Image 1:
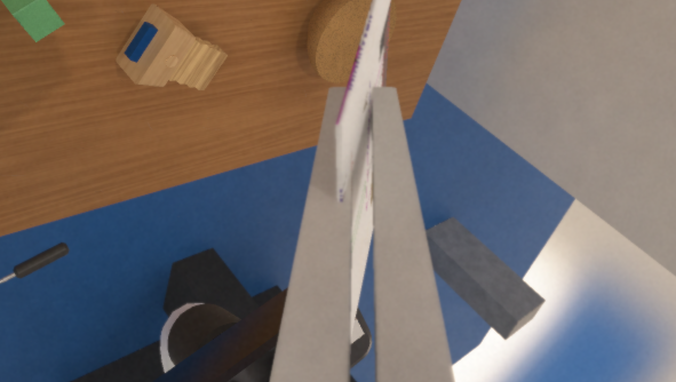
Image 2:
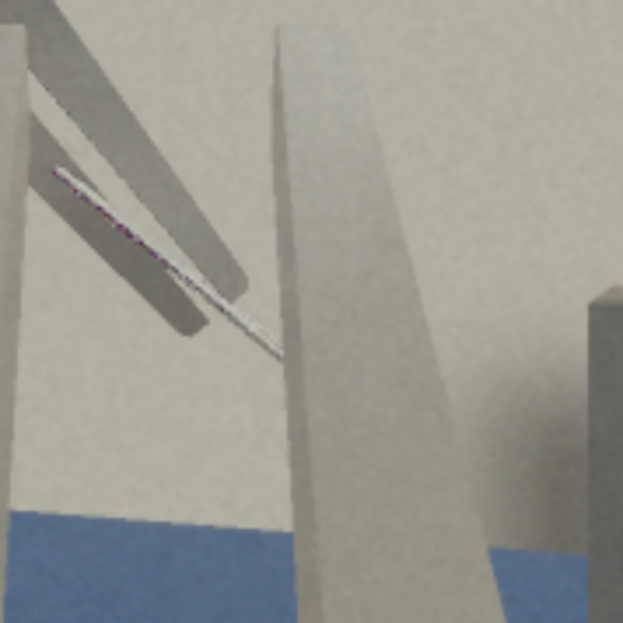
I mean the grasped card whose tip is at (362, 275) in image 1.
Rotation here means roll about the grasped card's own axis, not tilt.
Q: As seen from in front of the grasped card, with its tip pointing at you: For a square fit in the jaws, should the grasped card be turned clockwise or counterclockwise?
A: Clockwise
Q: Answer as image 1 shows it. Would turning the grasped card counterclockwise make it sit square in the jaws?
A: Yes
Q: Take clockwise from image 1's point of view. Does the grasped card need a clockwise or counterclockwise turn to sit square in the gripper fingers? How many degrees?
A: Counterclockwise, 10.1°
